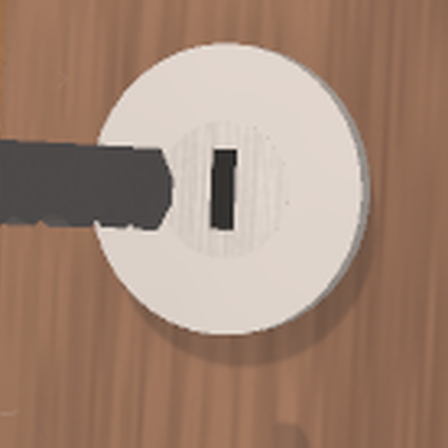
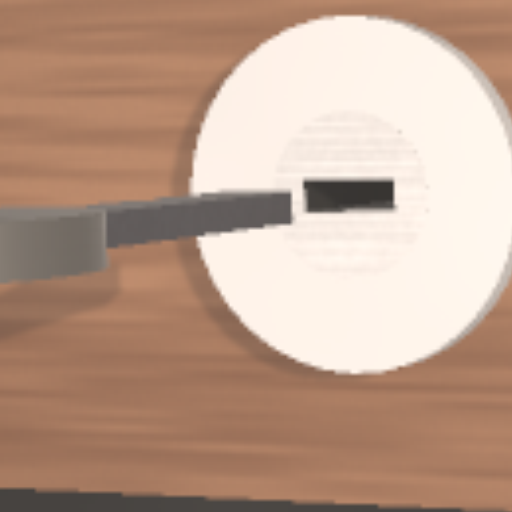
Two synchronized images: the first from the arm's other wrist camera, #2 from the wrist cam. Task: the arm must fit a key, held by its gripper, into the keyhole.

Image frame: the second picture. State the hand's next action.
It's lined up and straight, so push it straight in.
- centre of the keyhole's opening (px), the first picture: (223, 189)
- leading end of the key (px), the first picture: (161, 190)
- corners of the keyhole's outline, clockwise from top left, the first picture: (212, 148), (237, 149), (233, 230), (208, 229)
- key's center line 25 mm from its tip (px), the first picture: (33, 190)
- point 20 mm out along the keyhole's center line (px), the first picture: (139, 189)
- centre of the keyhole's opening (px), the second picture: (349, 195)
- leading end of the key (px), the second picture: (263, 205)
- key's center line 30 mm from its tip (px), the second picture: (50, 230)
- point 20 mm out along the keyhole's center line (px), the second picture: (235, 208)
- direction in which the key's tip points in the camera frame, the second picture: [0.38, -0.07, 0.92]
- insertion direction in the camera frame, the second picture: [0.38, -0.07, 0.92]
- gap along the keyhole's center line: 15.3 mm
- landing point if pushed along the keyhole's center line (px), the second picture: (348, 196)
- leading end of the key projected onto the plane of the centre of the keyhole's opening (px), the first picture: (223, 190)
